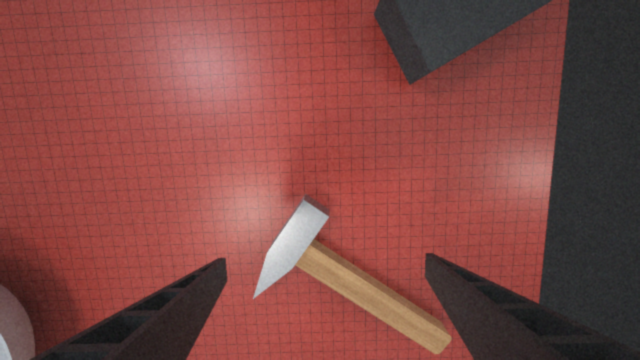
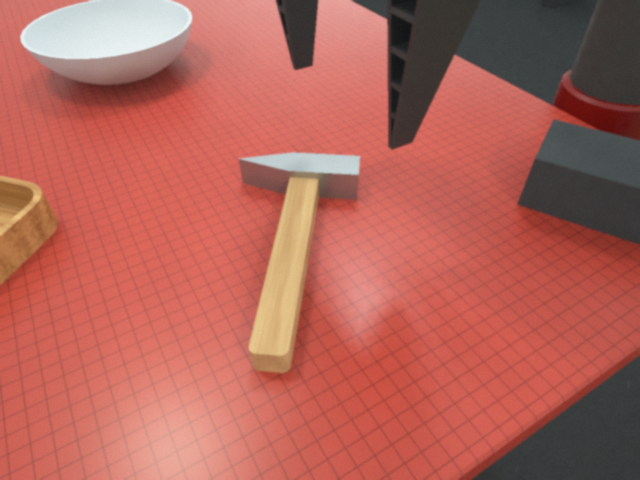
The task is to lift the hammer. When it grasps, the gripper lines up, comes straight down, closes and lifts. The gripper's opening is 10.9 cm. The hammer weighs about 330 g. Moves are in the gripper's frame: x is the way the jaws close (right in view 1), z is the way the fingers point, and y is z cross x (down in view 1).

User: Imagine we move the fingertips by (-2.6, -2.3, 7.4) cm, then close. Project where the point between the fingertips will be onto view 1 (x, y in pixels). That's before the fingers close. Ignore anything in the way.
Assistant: (291, 197)

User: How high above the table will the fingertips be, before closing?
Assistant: 0.8 cm

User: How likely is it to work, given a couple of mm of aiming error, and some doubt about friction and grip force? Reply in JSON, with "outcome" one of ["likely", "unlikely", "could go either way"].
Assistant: {"outcome": "unlikely"}
